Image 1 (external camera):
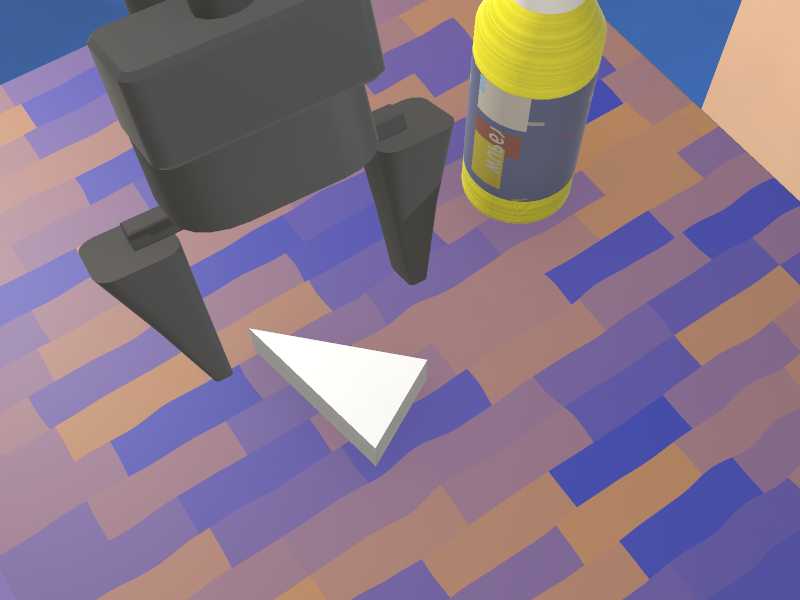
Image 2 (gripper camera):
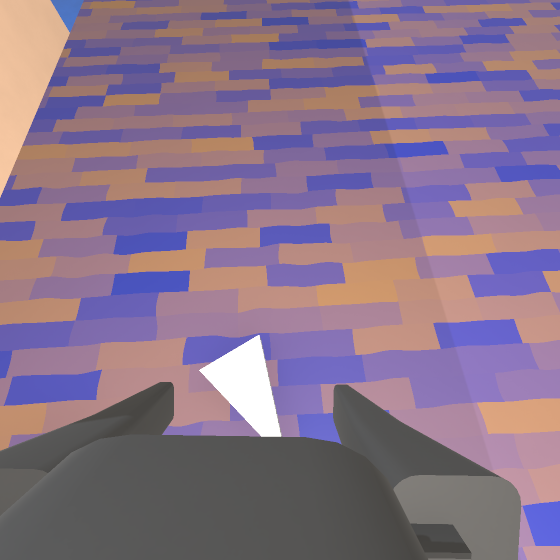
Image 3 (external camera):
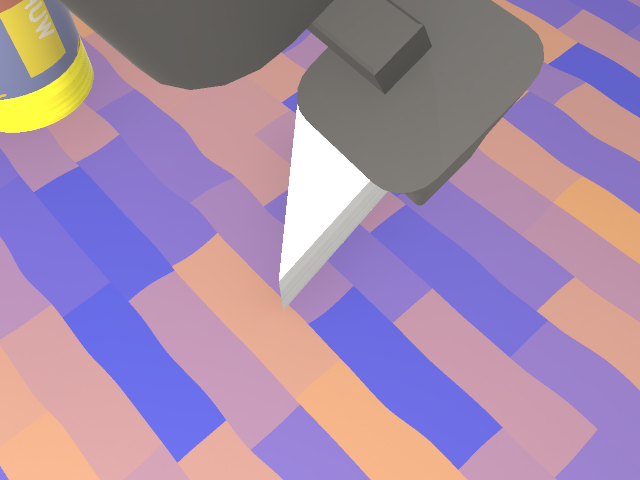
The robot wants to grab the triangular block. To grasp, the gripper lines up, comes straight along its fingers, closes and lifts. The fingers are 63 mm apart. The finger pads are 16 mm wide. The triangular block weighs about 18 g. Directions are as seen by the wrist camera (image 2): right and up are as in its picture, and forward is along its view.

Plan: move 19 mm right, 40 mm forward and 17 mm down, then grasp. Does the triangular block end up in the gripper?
No

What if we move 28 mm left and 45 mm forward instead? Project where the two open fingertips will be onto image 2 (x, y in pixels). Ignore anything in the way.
(157, 363) and (267, 365)

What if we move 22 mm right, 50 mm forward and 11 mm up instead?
(246, 341) and (353, 343)

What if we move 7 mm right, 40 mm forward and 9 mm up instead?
(216, 350) and (331, 352)

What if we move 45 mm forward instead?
(206, 363) and (317, 365)
